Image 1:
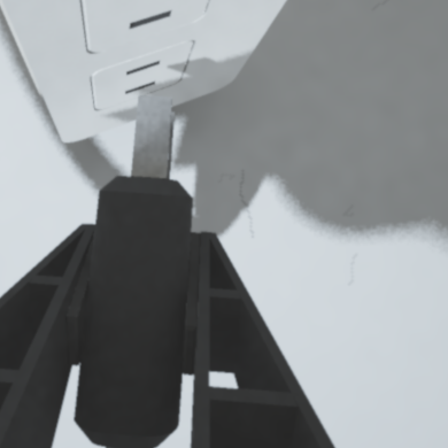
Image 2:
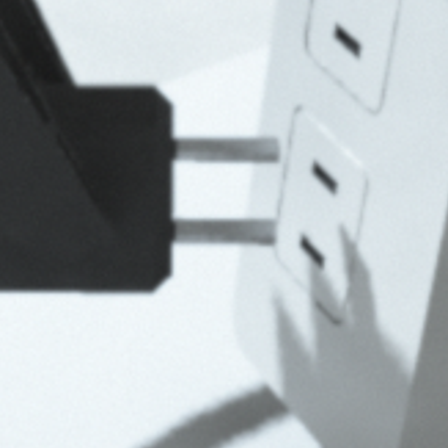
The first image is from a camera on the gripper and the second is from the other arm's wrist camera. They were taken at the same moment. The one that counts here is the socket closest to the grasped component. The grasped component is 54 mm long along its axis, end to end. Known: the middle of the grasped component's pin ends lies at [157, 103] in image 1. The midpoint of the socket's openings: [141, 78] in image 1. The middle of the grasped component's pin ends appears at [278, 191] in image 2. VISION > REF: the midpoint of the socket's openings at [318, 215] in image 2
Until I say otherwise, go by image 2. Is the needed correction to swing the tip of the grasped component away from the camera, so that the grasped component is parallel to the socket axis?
Yes
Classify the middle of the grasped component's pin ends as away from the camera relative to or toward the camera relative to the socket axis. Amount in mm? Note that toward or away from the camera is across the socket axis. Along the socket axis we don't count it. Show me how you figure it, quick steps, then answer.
Image 2: tip at [278, 191], socket at [318, 215]
Image 1: tip at [157, 103], socket at [141, 78]
Let g be the gap along the axis, d the offset away from image 2's camera, and s the offset downward in image 2
s ≈ -4.4 mm
In image 2 it looks 5.1 mm out along the axis: 0.87 g + 0.49 d = 5.1
In image 1 it looks 1.1 mm across the axis (right is positive): -0.9 d + 0.43 s = 1.1
Solving: g = 7.7 mm, d = -3.3 mm
Final answer: 3.3 mm toward
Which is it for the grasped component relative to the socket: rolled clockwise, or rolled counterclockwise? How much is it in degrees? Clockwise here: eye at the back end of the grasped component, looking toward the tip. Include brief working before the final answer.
Across its tip, its midline runs from [276, 236] to [279, 145]
Matched to the socket, that would run from [276, 232] to [280, 148]
So it's rolled about 9° counterclockwise
Final answer: 9 degrees counterclockwise
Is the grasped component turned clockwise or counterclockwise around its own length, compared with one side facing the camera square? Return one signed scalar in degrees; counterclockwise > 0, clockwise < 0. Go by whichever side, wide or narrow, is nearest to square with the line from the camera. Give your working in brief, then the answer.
Across its tip, its midline runs from [276, 236] to [279, 145]
Square to the camera, that would run from [277, 240] to [278, 142]
So it's rolled about 22° clockwise
Final answer: -22
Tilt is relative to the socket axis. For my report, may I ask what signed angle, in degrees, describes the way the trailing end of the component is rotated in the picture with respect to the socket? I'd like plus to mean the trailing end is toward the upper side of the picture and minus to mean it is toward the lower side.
+10°
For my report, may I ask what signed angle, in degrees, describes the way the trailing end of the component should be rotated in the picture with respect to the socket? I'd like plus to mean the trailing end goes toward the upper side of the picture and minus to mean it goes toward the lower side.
-10°
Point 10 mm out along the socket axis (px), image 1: [158, 121]
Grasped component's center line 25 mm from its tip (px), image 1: [146, 236]
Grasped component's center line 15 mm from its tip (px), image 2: [174, 190]
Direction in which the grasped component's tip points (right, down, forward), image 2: [1.00, 0.01, 0.03]
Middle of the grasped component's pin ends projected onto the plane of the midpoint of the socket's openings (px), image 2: [324, 183]
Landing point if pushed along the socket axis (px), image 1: [143, 69]
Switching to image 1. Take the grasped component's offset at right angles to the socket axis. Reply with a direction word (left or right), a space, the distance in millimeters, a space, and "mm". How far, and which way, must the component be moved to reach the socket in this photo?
left 1.1 mm
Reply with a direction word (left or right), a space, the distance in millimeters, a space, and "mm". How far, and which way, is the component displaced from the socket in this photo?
right 1.1 mm
